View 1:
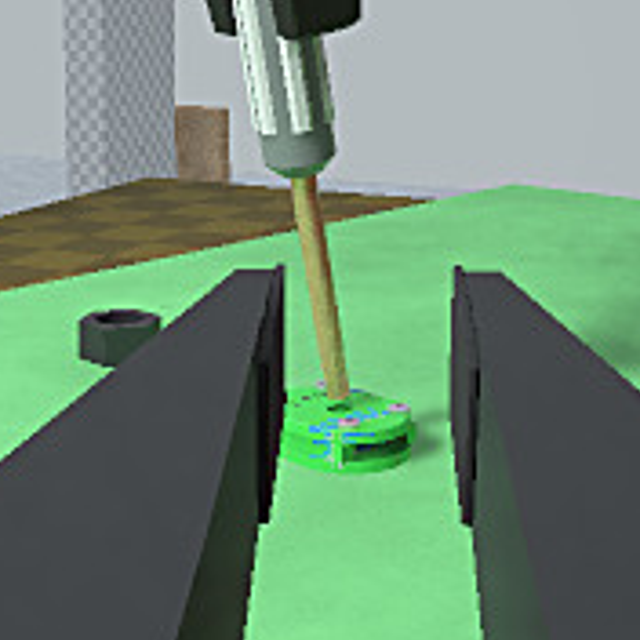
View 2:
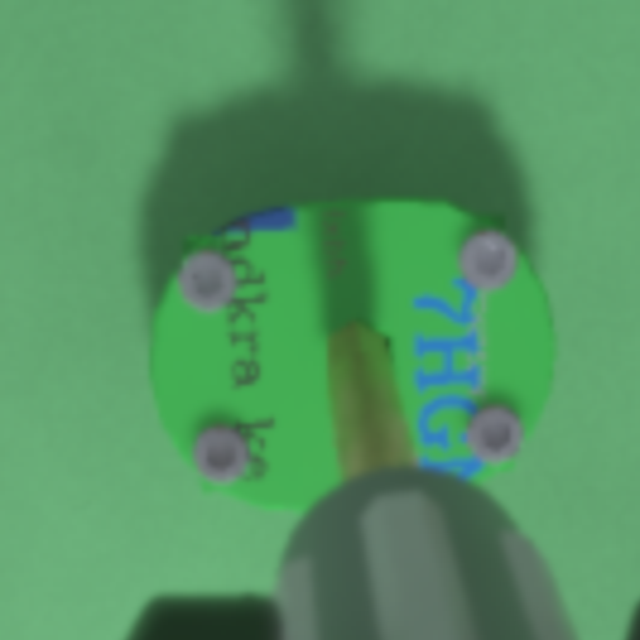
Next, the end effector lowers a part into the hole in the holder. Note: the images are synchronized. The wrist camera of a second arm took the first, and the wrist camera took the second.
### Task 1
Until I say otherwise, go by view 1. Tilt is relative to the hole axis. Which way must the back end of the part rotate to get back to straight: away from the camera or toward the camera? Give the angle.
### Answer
Away from the camera, 6.9°
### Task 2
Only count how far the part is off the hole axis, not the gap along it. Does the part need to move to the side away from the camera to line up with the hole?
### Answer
No
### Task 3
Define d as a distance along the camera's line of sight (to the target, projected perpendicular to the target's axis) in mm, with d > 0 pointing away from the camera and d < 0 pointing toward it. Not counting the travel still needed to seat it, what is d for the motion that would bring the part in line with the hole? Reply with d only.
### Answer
-1
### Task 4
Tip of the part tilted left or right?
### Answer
Right
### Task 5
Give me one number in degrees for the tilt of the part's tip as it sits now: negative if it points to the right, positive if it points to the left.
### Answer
-8.6°
